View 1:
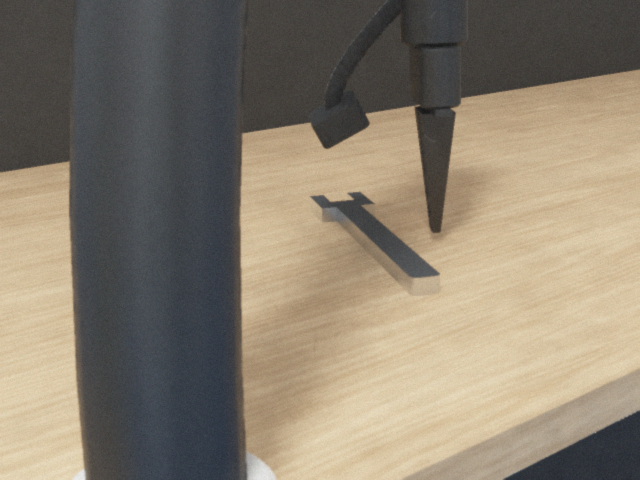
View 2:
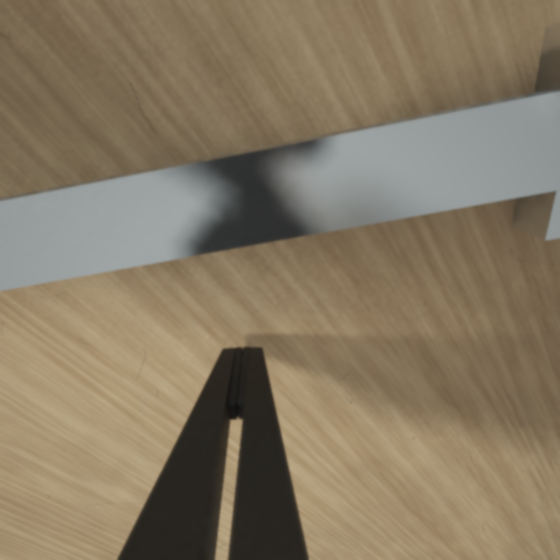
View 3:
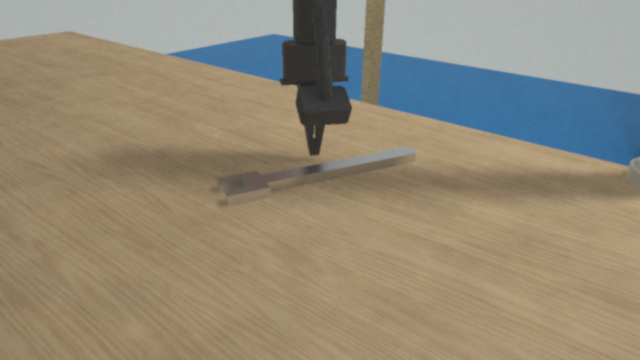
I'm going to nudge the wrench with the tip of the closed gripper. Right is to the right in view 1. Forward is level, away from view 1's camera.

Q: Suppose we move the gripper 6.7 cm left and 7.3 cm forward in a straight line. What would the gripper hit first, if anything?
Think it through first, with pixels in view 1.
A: Path of the gripper's tip: (435, 231) to (350, 212)
Height above the table: 0.8 cm to 0.8 cm
After 6.9 cm, a finger hits the wrench at (371, 214).
Answer: The wrench
